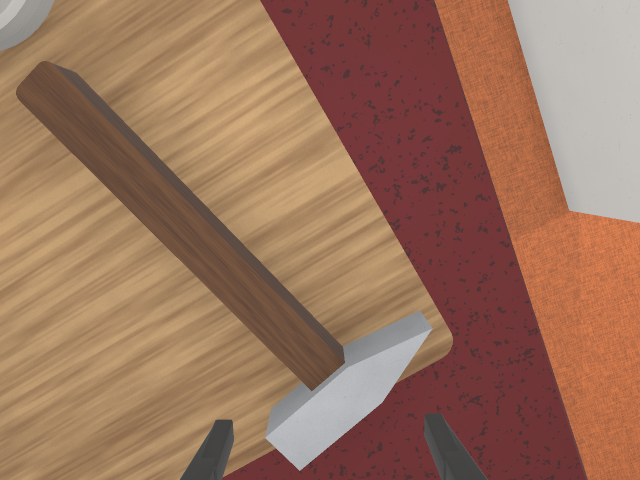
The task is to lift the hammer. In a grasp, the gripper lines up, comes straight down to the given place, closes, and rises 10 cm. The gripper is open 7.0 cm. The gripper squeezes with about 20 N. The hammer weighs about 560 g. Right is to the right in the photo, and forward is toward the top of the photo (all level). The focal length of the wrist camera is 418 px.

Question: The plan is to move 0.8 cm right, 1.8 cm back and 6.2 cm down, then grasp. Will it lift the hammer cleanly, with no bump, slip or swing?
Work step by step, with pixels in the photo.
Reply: Open fingertips: (275, 388) and (409, 384)
Their height above the table: 3.1 cm
Way in: clear.
Between the pads: nothing. They close 0.4 cm short of it.
Answer: No

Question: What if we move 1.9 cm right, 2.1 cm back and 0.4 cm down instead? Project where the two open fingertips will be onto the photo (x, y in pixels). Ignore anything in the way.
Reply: (286, 474) and (468, 469)
